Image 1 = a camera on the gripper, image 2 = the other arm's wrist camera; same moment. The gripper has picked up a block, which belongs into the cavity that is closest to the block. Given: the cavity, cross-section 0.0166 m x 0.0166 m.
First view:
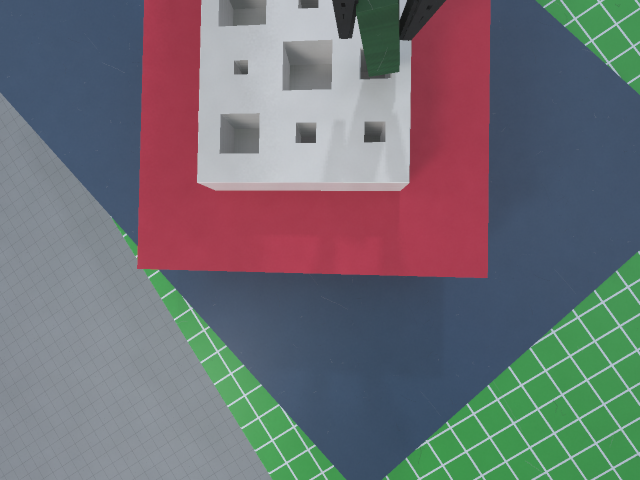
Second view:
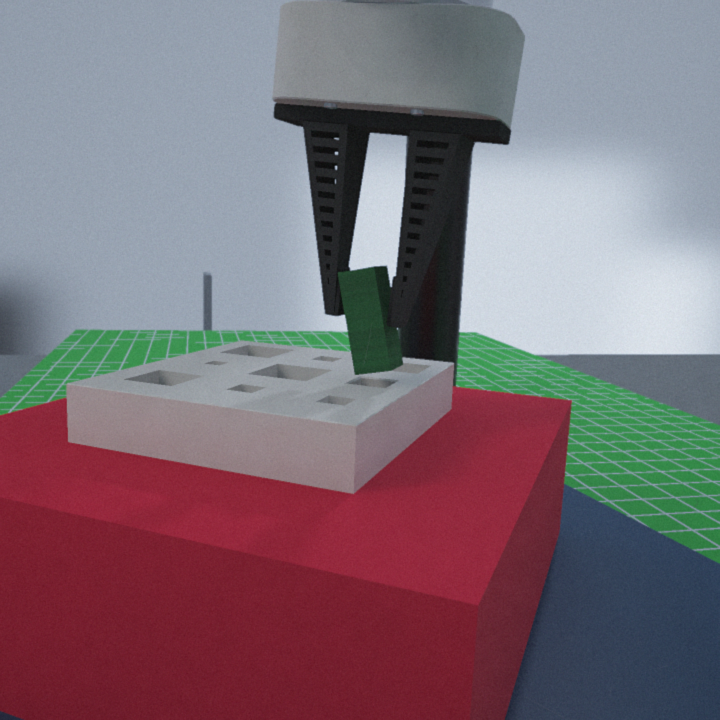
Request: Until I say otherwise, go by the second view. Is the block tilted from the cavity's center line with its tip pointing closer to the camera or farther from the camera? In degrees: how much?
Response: 5° closer

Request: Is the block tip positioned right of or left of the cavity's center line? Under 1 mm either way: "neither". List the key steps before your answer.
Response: Tip at (379, 370), cavity at (372, 381)
Gap along the axis ≈ 5.9 mm
Pushed straight in, it lands at (378, 383)
Its miss has a component of 6.4 px right
Scale that way ≈ 2.37 px/mm
Offset = 6.4 / 2.37 = 2.7 mm
So: Right

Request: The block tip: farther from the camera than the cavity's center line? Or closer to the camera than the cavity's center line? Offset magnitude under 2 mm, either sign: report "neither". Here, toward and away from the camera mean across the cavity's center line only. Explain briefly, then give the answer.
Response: The second view: tip at (379, 370), cavity at (372, 381)
The first view: tip at (384, 59), cavity at (375, 63)
Let g be the gap along the axis, d the offset away from the second view's camera, and s the offset to the right in the second view
s ≈ 2.7 mm
In the second view it looks 5.0 mm out along the axis: 0.98 g + 0.21 d = 5.0
In the first view it looks 1.9 mm out along the axis: 0.56 g + 0.72 d + 0.41 s = 1.9
Solving: g = 5.8 mm, d = -3.4 mm
So: Closer

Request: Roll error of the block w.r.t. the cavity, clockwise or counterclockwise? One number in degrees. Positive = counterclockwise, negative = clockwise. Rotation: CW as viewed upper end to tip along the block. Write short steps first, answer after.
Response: Across its tip, its midline runs from (361, 372) to (397, 367)
Matched to the cavity, that would run from (361, 372) to (397, 367)
So it's rolled about 0°
So: 0

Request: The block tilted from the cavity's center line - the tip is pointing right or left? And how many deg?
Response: 12° right

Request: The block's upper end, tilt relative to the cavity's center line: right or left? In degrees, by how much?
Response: 12° left
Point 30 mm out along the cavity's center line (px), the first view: (384, 18)
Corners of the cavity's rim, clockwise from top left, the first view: (361, 48), (391, 47), (390, 77), (360, 78)
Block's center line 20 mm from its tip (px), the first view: (381, 31)
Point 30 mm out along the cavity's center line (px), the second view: (375, 311)
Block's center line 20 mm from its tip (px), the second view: (371, 322)
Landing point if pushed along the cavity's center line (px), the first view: (382, 67)
